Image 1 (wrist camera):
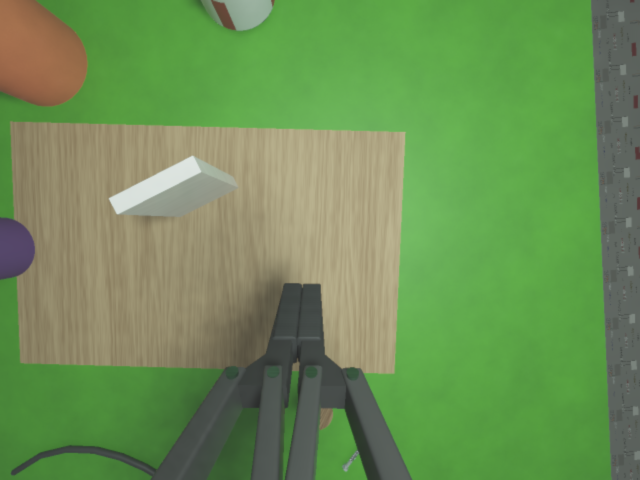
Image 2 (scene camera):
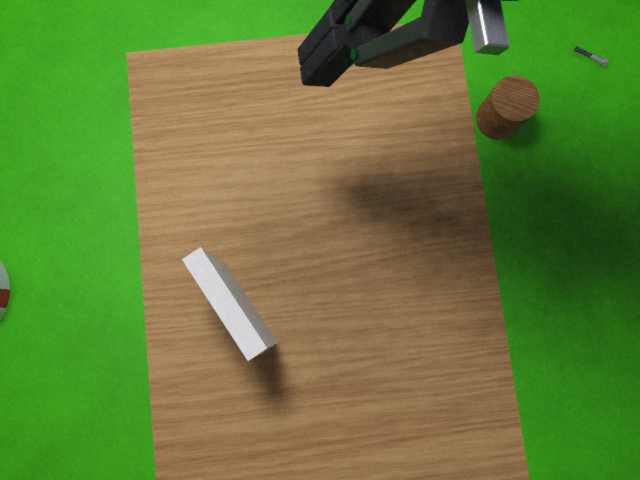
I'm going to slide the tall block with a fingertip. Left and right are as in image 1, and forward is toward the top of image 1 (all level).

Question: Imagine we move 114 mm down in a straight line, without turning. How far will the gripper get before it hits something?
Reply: All the way
